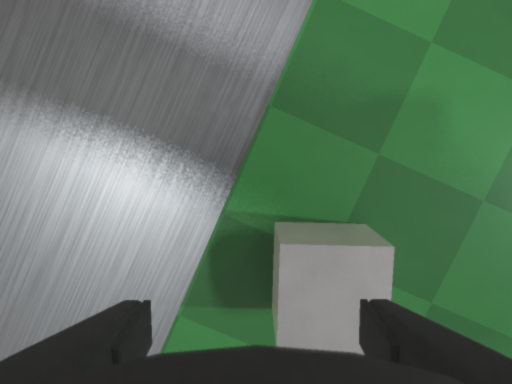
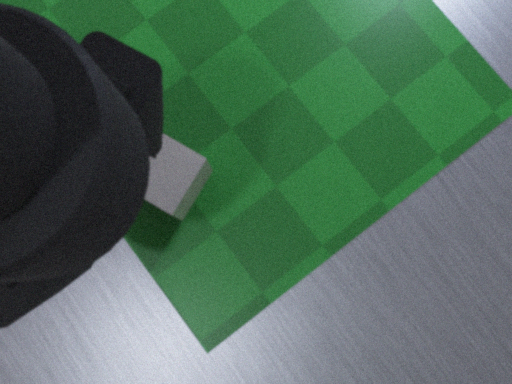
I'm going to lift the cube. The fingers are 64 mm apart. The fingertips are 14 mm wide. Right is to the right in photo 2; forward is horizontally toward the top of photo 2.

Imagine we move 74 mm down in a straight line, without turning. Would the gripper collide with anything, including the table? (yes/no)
yes
